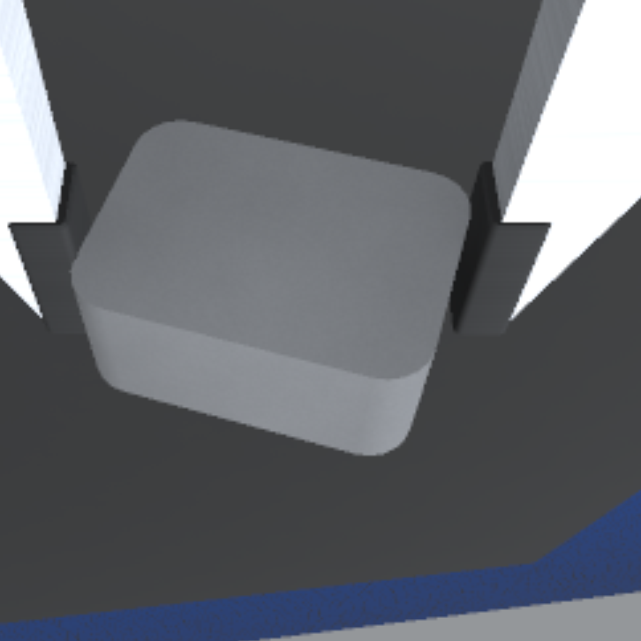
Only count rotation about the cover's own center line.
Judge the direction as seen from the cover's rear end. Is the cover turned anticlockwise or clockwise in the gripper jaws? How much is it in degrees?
17° clockwise
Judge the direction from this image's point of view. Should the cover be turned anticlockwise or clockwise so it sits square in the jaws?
anticlockwise
